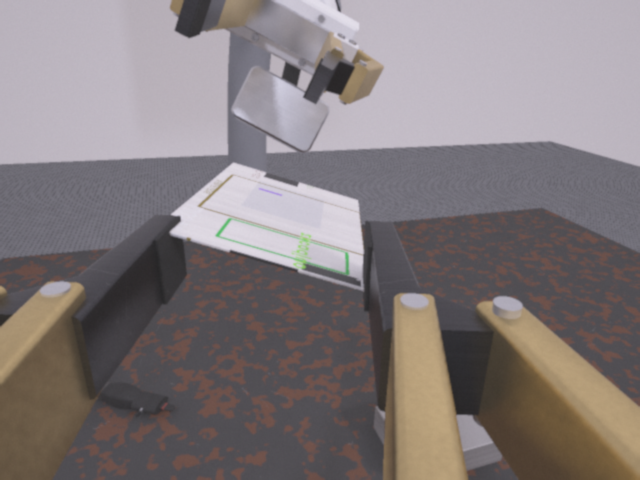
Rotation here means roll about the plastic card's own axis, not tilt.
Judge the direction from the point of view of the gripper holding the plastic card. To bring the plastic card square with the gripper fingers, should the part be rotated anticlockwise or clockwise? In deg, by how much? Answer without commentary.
16 degrees anticlockwise

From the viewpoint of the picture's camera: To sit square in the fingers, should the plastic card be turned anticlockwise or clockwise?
anticlockwise

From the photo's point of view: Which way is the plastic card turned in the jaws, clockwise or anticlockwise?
clockwise
